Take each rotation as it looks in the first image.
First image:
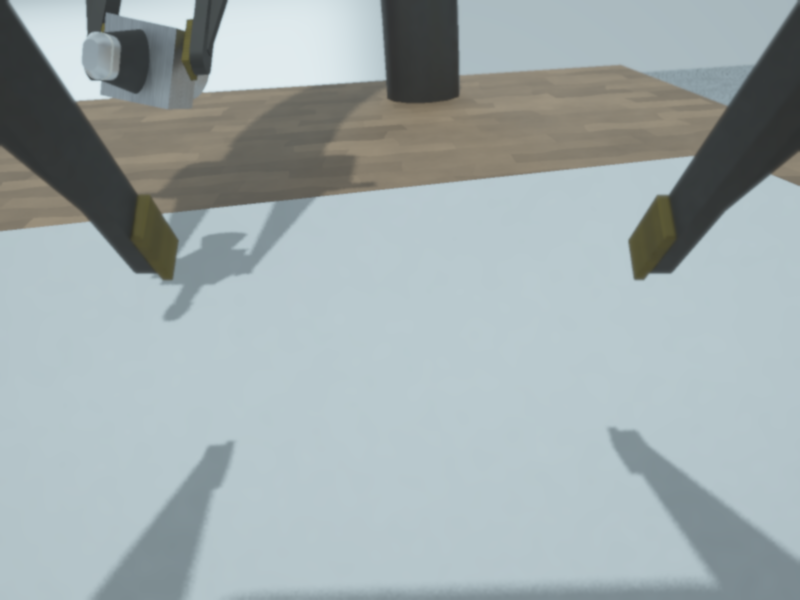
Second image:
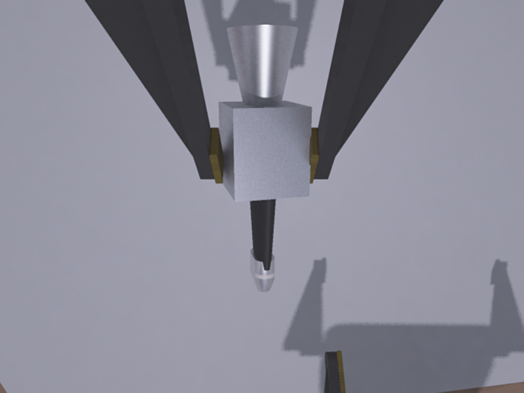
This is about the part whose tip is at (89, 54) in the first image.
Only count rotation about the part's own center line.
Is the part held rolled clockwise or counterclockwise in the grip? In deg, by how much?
Clockwise, 14 degrees

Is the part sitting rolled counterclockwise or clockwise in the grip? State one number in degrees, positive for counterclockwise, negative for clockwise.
-14
